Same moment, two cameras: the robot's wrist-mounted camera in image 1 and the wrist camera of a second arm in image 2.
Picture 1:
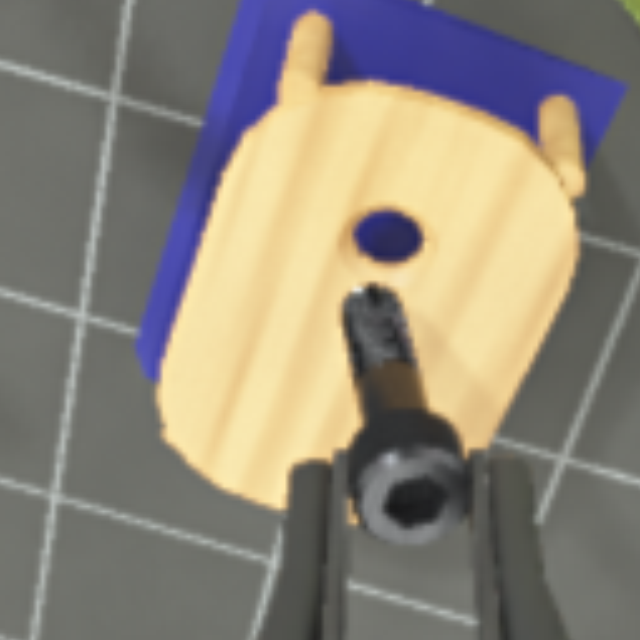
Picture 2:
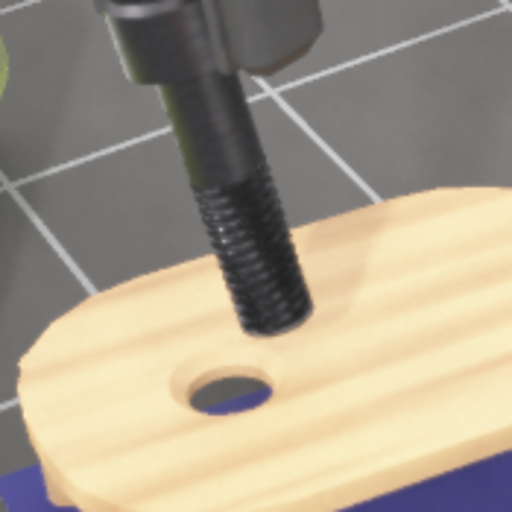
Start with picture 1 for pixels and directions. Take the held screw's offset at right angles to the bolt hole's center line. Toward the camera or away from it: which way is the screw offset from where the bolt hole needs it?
Away
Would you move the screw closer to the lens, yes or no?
Yes
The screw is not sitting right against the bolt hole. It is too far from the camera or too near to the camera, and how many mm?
Too far from the camera, by 6.0 mm.
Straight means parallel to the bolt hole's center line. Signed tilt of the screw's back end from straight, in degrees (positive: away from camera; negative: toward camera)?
-5°
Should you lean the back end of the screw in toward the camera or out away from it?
away
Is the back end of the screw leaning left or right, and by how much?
Right, 10°
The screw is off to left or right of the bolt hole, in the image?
Left
